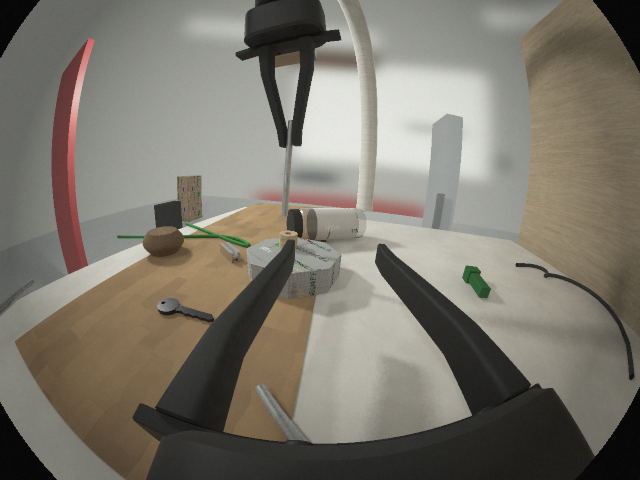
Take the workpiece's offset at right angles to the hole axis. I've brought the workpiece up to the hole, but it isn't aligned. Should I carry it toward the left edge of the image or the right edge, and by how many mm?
The right edge, 4 mm

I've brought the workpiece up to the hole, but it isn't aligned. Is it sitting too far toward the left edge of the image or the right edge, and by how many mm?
The left edge, 4 mm

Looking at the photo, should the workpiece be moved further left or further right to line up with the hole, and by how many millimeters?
Further right, 4 mm
